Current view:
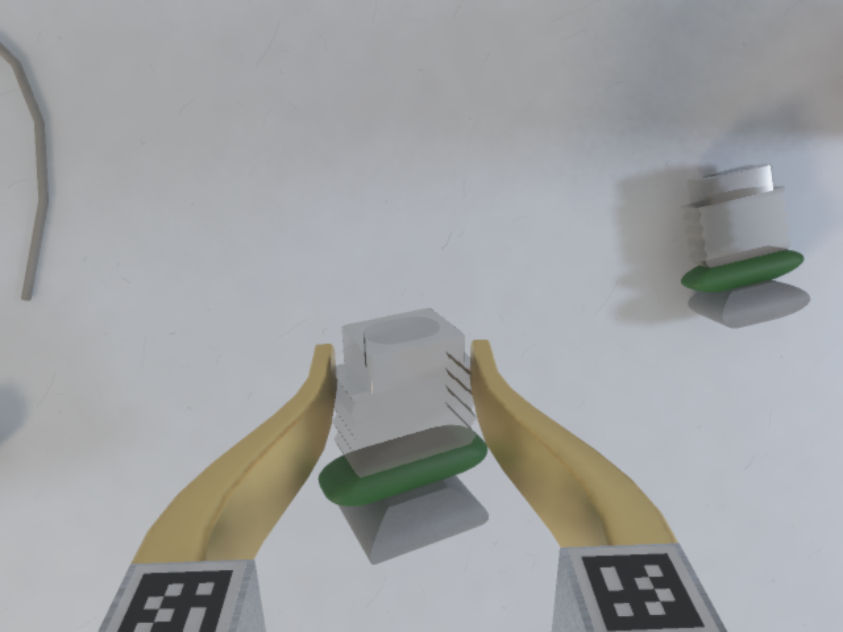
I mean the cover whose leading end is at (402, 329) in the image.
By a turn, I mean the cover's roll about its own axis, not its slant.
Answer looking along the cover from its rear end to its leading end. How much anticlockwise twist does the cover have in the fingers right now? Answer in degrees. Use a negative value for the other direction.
-24
